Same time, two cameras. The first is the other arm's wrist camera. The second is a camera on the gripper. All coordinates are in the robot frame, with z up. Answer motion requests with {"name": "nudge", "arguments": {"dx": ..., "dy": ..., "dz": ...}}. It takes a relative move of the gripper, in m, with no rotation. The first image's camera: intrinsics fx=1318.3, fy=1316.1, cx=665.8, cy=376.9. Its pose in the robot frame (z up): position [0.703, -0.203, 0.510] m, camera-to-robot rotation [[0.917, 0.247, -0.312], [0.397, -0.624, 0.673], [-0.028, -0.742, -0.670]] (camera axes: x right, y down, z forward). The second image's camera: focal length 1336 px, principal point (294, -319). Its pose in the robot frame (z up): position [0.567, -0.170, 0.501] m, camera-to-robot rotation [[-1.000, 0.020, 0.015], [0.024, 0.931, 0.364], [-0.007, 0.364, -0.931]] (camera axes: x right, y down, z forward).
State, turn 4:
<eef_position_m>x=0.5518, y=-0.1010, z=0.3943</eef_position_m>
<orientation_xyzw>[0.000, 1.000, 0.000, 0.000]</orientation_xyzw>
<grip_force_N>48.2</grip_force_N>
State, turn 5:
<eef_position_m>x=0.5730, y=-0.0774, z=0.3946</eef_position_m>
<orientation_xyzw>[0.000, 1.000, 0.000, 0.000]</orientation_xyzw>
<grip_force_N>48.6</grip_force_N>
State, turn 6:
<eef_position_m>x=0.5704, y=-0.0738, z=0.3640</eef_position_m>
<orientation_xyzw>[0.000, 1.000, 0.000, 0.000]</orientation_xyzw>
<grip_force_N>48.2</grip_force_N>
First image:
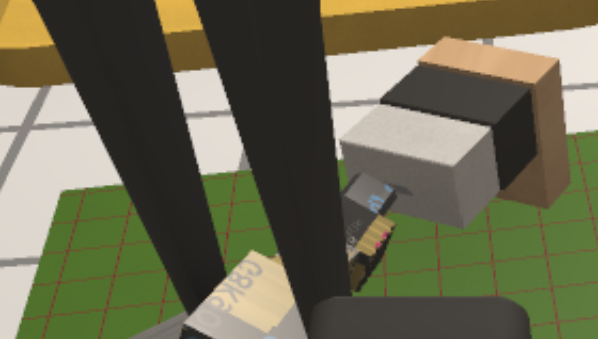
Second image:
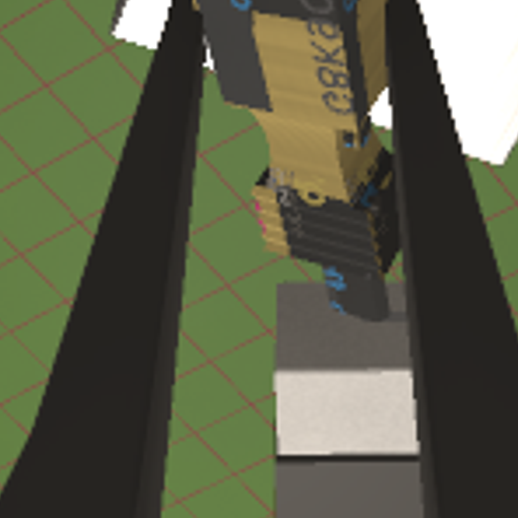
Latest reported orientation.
[0.000, 1.000, 0.000, 0.000]
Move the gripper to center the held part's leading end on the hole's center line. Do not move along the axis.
{"name": "nudge", "arguments": {"dx": -0.0046, "dy": 0.0000, "dz": -0.0086}}
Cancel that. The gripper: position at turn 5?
x=0.5730, y=-0.0774, z=0.3946
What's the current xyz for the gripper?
x=0.5704, y=-0.0738, z=0.3640
